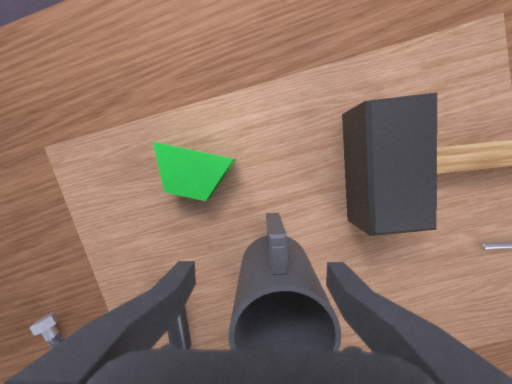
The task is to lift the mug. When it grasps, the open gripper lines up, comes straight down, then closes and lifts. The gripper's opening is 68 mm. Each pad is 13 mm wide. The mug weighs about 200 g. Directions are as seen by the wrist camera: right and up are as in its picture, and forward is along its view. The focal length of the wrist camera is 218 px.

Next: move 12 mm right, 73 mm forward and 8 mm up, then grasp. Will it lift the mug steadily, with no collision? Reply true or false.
true

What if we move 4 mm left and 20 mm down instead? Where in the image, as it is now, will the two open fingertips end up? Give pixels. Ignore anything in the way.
(187, 312) and (318, 313)

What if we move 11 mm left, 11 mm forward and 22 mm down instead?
(180, 304) and (299, 305)

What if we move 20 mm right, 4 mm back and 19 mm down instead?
(232, 313) and (368, 315)

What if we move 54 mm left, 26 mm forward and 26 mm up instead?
(123, 217) and (228, 217)

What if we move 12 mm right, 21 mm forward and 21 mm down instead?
(223, 294) and (334, 295)

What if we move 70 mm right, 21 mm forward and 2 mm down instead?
(317, 264) and (428, 264)

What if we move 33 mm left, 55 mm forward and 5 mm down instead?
(171, 252) and (259, 252)
